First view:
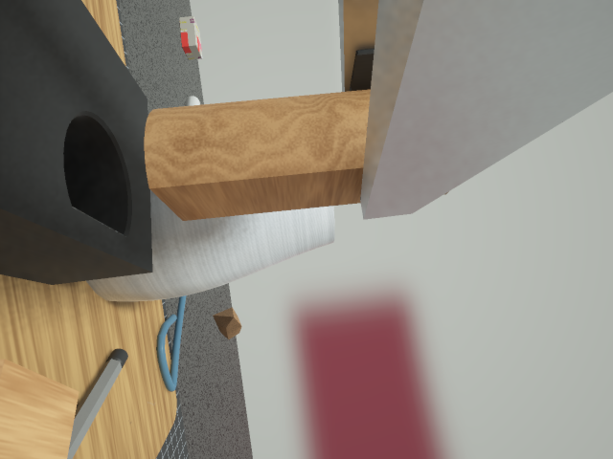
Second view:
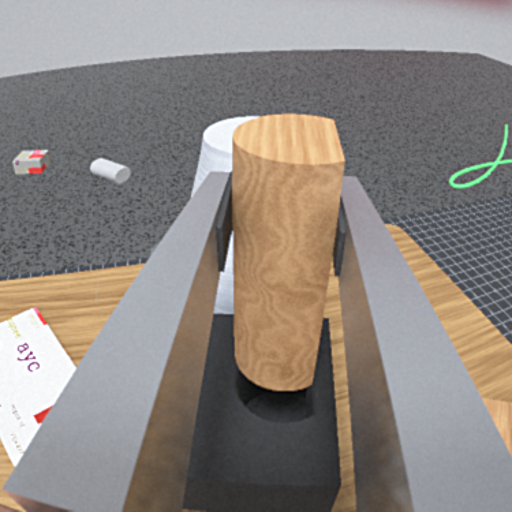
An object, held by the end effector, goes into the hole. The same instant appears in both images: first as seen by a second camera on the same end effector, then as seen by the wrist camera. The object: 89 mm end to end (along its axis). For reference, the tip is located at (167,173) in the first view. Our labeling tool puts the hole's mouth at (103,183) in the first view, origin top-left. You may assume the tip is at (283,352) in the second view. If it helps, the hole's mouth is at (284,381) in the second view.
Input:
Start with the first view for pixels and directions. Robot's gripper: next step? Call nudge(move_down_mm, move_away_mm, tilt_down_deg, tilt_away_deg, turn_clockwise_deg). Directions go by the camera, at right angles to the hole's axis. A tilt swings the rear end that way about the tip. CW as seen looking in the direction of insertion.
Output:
nudge(0.8, -0.7, -1, 0, 0)

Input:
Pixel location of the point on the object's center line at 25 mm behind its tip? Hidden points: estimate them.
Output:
(250,165)

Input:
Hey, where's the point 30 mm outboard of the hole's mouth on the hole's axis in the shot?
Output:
(204,171)

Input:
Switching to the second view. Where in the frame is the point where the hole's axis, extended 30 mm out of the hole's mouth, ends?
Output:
(287,334)

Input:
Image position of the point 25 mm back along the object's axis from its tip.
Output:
(287,306)

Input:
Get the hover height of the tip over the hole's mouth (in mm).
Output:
19

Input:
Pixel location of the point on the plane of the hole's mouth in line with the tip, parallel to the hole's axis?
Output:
(281,380)

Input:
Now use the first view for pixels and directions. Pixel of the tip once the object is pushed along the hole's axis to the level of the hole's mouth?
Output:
(104,180)
